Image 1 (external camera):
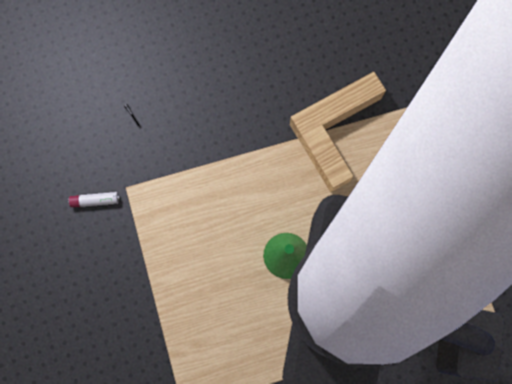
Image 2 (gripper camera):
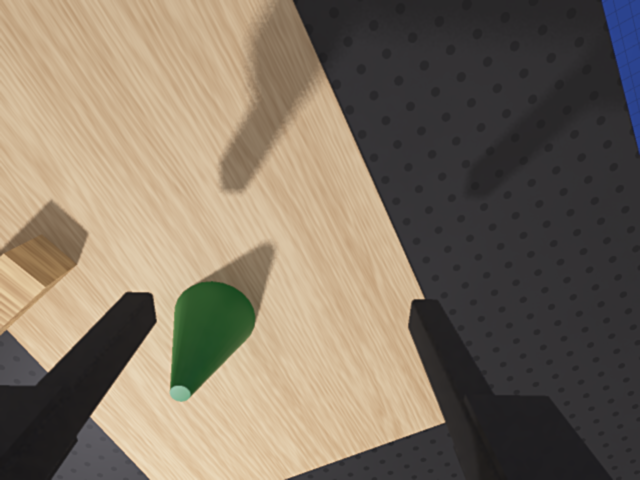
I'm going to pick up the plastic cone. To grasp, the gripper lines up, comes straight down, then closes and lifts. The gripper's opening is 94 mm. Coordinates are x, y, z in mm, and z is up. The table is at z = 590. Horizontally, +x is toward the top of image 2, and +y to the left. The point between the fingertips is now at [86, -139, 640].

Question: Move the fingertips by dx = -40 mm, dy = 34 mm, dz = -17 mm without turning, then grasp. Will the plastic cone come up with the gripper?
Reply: Yes
